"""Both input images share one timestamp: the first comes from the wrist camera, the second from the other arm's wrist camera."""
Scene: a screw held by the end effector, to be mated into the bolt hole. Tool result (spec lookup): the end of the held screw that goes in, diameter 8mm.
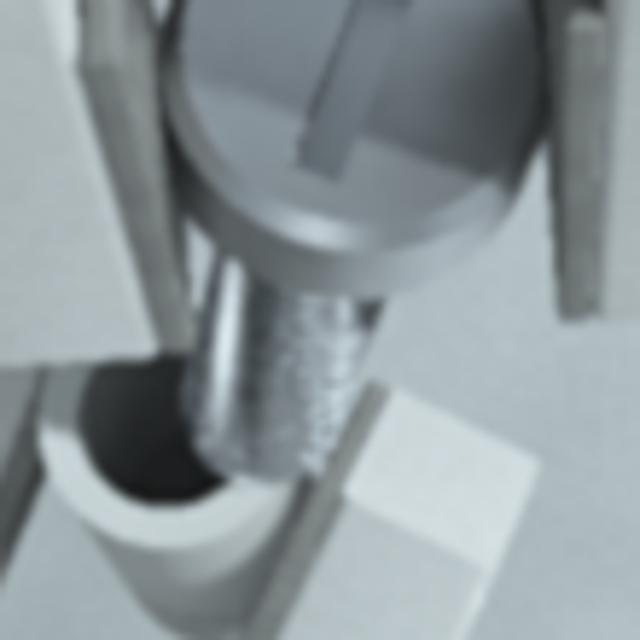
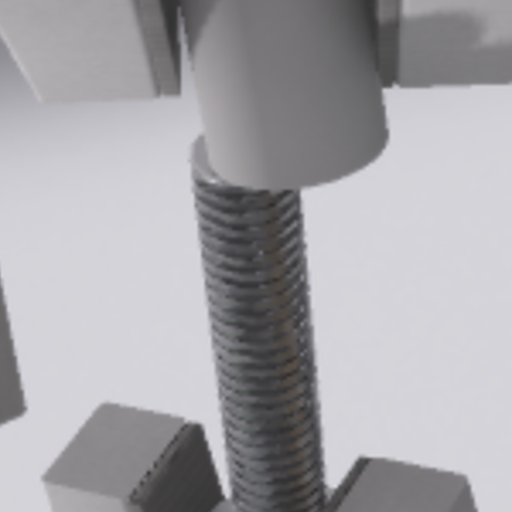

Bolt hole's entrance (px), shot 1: [167, 419]
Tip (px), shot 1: [261, 412]
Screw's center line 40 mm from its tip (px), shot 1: [340, 127]
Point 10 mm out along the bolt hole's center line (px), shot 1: [150, 382]
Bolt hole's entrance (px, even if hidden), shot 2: [298, 145]
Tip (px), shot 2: [242, 148]
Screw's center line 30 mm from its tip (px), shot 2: [274, 446]
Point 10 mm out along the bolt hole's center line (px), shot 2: [318, 266]
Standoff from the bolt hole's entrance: 1 mm
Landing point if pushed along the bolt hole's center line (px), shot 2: [241, 138]
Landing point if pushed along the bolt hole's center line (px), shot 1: [262, 415]
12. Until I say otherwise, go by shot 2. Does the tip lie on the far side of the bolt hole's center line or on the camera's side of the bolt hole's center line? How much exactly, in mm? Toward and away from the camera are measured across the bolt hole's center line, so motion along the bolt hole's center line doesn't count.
Far side, 3 mm
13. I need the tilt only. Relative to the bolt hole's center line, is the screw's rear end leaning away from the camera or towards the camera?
Away
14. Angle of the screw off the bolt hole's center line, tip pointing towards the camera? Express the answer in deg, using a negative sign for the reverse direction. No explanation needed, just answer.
9
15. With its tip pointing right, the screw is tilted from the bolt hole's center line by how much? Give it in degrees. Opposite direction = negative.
3
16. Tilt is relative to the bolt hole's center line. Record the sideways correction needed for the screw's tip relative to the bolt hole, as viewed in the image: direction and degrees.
Left, 3°
